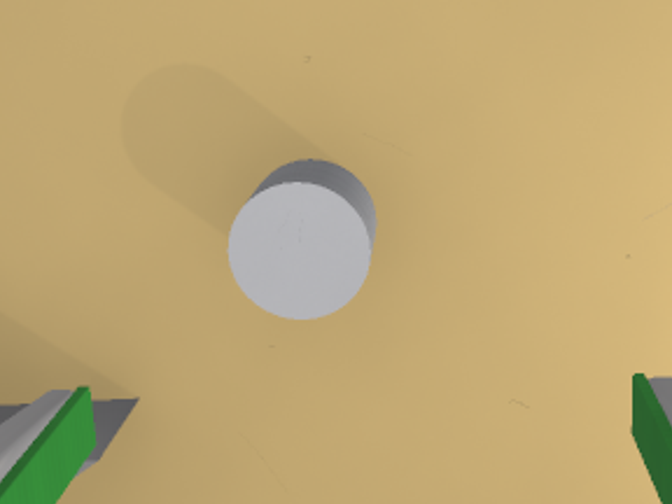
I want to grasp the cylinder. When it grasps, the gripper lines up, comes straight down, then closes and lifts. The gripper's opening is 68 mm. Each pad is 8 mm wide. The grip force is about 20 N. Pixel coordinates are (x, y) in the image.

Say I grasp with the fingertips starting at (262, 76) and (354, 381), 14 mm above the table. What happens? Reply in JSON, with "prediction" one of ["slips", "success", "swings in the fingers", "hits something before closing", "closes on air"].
{"prediction": "success"}
